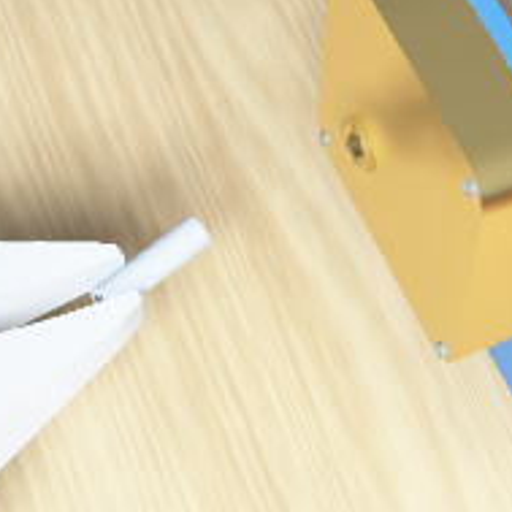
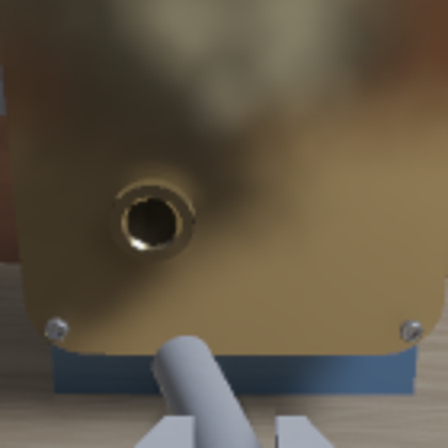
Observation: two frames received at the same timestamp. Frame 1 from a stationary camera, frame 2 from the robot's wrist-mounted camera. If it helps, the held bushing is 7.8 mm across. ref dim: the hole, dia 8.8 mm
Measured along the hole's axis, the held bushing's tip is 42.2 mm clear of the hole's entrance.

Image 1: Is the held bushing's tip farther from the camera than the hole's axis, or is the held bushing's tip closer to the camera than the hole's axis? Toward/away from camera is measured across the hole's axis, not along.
Closer

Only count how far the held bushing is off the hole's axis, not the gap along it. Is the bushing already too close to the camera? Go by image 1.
Yes

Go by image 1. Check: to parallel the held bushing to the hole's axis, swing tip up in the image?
No

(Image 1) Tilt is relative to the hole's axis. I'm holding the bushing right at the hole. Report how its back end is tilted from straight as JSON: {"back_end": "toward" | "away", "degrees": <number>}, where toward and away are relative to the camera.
{"back_end": "toward", "degrees": 9}
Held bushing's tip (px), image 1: [198, 230]
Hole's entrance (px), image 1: [353, 146]
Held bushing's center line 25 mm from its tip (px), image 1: [111, 296]
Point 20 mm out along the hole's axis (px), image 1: [275, 174]
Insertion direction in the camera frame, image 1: [0.90, -0.29, 0.34]
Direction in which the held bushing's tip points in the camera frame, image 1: [0.72, -0.49, 0.49]
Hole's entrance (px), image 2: [151, 224]
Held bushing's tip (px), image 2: [181, 361]
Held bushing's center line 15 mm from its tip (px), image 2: [215, 431]
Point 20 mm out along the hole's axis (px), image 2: [141, 282]
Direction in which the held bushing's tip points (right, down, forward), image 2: [-0.30, -0.41, 0.86]
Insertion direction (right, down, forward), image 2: [0.02, -0.42, 0.91]
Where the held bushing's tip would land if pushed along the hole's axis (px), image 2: [193, 221]
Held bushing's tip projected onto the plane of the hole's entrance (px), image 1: [367, 168]

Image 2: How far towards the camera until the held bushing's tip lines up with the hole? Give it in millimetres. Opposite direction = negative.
-1.5
